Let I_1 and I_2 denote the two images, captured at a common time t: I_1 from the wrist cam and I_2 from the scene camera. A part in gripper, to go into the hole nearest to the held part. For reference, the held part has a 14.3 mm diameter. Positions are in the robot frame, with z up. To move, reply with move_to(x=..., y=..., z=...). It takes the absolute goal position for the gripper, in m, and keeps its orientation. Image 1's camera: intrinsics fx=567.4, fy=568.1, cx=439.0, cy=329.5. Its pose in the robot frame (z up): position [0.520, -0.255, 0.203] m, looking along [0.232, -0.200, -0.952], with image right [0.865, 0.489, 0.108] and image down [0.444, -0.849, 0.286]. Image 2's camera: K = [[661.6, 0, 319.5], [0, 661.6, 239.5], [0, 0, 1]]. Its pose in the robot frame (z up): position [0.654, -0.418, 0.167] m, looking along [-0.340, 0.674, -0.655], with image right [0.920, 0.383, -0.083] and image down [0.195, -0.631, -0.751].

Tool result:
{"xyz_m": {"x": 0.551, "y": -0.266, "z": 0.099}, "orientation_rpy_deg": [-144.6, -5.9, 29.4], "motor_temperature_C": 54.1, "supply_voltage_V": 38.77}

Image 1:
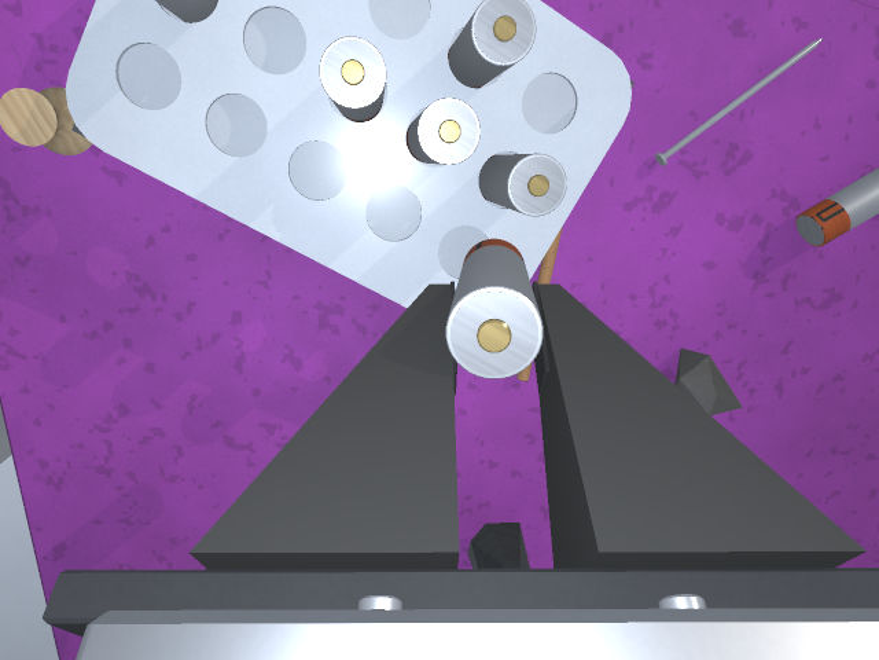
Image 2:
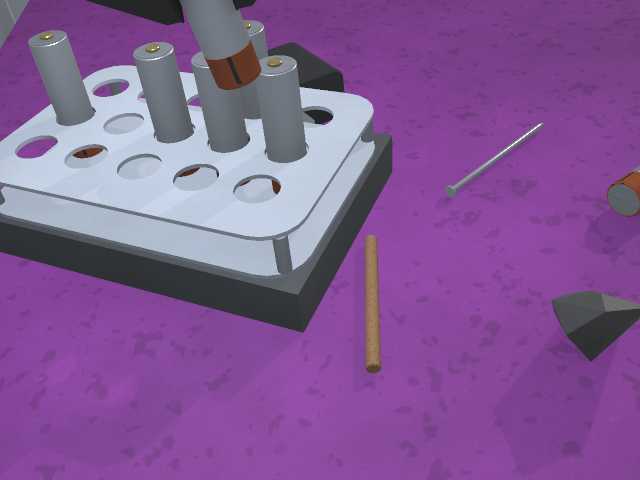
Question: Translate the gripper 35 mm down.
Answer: move_to(x=0.551, y=-0.266, z=0.064)
